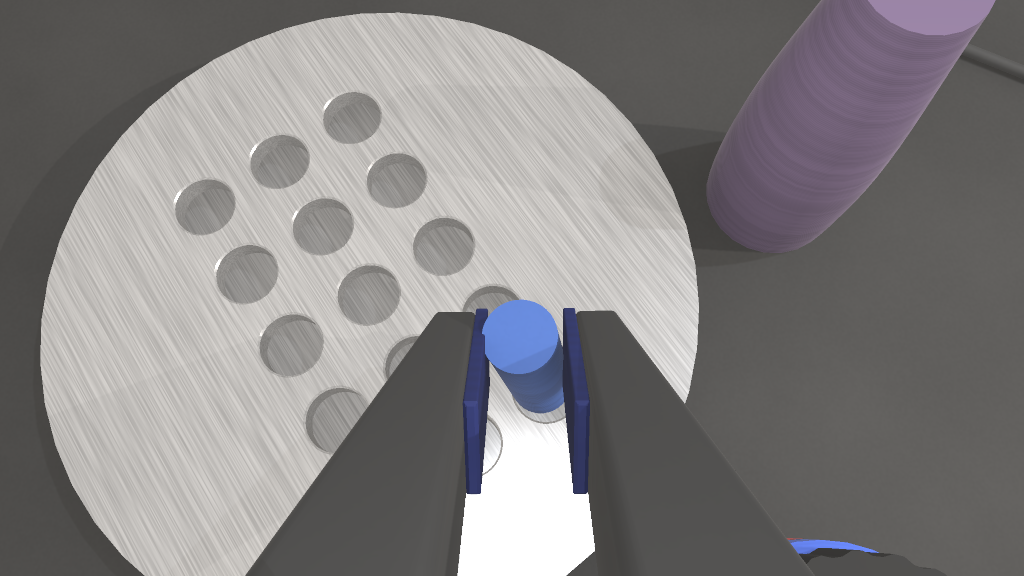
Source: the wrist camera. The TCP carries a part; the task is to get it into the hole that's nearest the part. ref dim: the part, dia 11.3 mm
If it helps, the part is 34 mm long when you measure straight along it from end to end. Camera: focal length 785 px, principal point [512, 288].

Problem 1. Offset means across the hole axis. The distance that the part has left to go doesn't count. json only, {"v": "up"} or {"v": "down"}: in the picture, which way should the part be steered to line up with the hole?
{"v": "down"}

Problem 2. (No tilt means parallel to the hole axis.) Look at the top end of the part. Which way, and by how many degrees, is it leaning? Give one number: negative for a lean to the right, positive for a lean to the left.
+6.2°

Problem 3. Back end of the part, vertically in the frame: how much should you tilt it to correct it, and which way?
1.7°, down

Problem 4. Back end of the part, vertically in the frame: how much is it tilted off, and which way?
1.7°, up

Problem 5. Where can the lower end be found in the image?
[540, 383]

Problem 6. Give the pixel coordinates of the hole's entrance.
[545, 389]

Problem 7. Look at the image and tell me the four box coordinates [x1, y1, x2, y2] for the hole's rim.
[513, 357, 577, 421]

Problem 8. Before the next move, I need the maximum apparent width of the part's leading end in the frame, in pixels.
60 px

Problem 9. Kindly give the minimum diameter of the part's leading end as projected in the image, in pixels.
59 px

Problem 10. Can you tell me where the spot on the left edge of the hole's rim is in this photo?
[513, 389]

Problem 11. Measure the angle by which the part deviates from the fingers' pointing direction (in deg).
40.2°

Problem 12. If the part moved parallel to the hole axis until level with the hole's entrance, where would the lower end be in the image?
[540, 384]
